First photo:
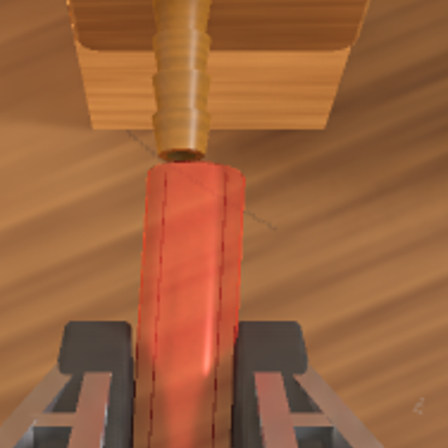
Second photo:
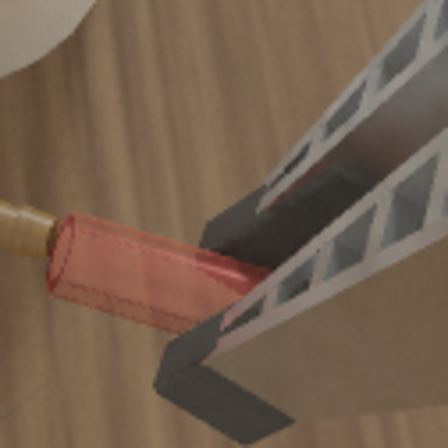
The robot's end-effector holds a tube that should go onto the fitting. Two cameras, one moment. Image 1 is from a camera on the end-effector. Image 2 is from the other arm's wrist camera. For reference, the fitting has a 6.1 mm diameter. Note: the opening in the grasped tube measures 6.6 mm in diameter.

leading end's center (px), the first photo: (196, 174)
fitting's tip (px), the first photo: (181, 155)
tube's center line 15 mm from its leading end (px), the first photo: (188, 314)
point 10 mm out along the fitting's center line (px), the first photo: (181, 251)
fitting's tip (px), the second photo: (51, 238)
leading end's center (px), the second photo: (60, 252)
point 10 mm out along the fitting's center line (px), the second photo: (133, 258)
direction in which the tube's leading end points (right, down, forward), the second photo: [-0.94, -0.24, 0.24]
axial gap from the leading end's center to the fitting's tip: 0 mm
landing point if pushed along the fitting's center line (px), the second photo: (57, 251)
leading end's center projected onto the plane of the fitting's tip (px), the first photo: (196, 170)
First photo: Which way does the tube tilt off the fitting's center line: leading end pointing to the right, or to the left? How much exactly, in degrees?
3° right
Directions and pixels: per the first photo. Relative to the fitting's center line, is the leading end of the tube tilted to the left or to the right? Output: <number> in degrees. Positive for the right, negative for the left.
3
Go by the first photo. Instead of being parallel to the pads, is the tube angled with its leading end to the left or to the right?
right
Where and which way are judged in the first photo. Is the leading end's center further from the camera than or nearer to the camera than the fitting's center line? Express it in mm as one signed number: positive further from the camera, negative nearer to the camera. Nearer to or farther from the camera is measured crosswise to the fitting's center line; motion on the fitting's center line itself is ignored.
5
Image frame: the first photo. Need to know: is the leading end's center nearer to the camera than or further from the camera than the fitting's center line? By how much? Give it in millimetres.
5 mm further
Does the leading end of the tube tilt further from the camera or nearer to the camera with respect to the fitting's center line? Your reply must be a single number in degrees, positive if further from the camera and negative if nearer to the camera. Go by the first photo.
0
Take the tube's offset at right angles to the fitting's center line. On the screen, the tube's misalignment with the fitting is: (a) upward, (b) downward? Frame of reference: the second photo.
(b) downward
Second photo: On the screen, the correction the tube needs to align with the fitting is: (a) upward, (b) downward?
(a) upward
